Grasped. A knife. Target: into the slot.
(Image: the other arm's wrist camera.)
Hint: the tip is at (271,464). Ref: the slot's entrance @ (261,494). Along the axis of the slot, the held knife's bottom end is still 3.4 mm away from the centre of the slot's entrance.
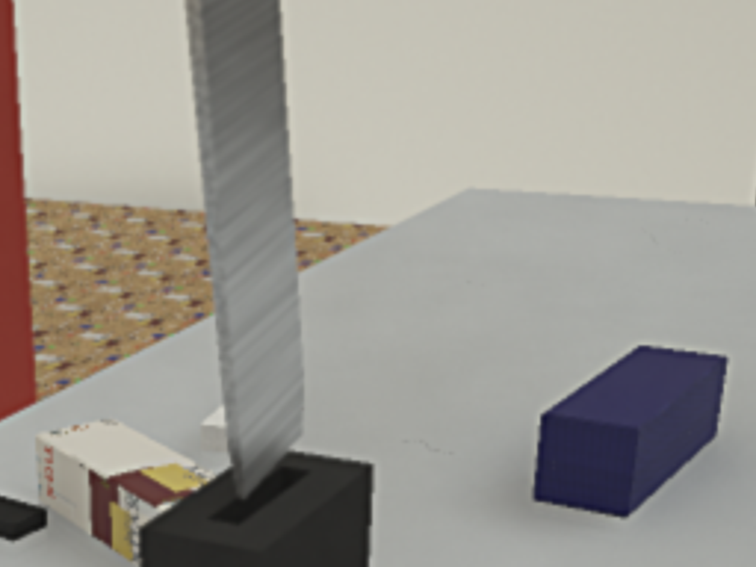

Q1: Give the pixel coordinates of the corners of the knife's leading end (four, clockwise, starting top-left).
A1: (296,433), (302,434), (244,498), (237,497)

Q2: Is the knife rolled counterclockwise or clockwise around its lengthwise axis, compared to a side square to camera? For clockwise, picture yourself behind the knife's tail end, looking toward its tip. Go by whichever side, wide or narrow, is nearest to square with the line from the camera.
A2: clockwise

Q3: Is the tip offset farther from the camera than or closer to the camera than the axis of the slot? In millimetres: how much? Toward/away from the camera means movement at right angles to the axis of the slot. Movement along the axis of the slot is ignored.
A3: farther, 3 mm

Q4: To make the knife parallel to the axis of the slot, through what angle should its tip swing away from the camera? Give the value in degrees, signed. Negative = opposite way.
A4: -9.1

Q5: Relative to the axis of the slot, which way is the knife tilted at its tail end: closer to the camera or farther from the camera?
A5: closer

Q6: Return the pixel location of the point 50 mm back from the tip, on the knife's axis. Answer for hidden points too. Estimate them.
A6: (242,103)

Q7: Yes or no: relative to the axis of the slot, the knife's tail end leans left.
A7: yes

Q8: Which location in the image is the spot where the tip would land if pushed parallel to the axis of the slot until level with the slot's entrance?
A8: (270,487)
